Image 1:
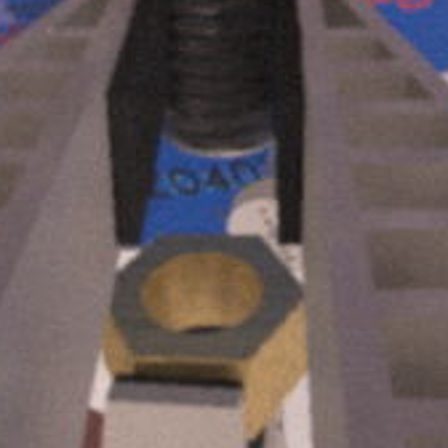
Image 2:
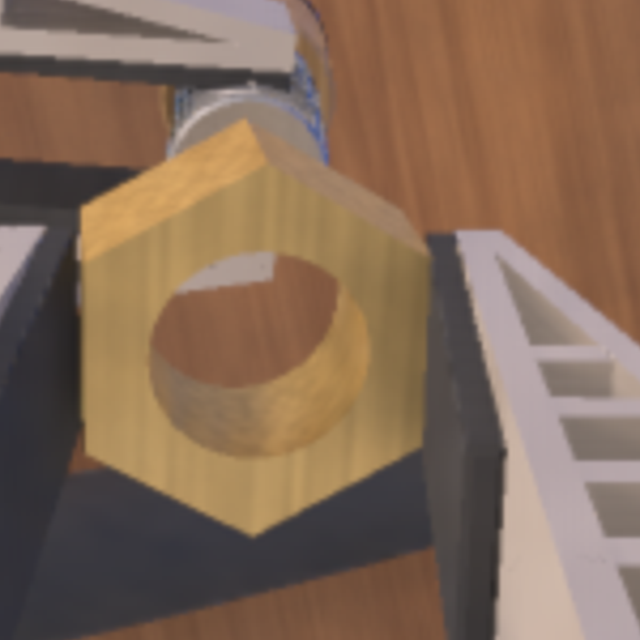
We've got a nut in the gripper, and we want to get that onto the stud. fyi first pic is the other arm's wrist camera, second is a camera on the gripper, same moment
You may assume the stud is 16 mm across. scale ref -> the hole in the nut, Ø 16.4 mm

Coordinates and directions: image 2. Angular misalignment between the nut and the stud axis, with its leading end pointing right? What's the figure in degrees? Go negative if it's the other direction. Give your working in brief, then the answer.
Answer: Leading end at (239, 295)
10 mm back along its center line: (253, 340)
If it were straight, that would be at (238, 341)
The difference has a component of 15.1 px right
At about 13.22 px/mm, that's 15.1 / 13.22 = 1.1 mm
Its tail end leans asin(1.1 / 10) = 6° that way, so its leading end points left
Answer: -6

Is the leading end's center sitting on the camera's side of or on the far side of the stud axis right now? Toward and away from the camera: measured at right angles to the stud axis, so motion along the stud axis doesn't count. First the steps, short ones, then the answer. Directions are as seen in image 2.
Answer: Image 2: leading end at (239, 295), stud at (248, 176)
Image 1: leading end at (202, 291), stud at (222, 131)
Let g be the gap along the axis, d the offset away from image 2's camera, and s the offset to the right in image 2
s ≈ -0.8 mm
In image 2 it looks 9.6 mm out along the axis: 0.28 g + 0.96 d + 0.01 s = 9.6
In image 1 it looks 21.6 mm out along the axis: 0.9 g - 0.06 d - 0.43 s = 21.6
Solving: g = 23.8 mm, d = 3.1 mm
Answer: Far side

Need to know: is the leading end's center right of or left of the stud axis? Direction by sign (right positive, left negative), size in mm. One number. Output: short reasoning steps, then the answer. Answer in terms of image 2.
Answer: Leading end at (239, 295), stud at (248, 176)
Gap along the axis ≈ 23.7 mm
Pushed straight on, it lands at (239, 207)
Its miss has a component of 8.6 px left
Scale that way ≈ 10.56 px/mm
Offset = 8.6 / 10.56 = 0.8 mm
Answer: -0.8
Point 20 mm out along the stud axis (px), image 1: (224, 265)
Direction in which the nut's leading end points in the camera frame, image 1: [-0.02, -0.89, -0.45]
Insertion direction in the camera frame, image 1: [0.00, -0.94, -0.35]
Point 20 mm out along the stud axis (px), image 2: (248, 245)
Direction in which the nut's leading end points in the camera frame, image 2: [-0.14, -0.37, 0.92]
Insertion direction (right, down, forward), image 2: [-0.03, -0.38, 0.92]
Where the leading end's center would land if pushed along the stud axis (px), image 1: (198, 133)
